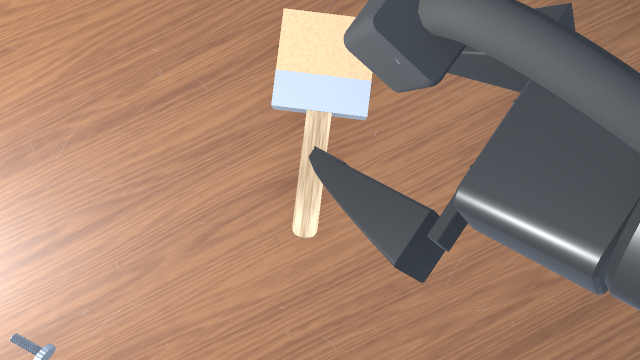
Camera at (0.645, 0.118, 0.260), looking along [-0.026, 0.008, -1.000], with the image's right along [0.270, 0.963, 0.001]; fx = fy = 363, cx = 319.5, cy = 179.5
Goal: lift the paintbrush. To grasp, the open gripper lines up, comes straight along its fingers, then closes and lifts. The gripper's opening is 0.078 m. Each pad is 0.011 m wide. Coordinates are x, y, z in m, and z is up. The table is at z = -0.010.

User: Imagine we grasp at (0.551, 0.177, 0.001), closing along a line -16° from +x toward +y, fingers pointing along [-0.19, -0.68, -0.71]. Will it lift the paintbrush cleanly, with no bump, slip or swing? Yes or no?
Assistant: No
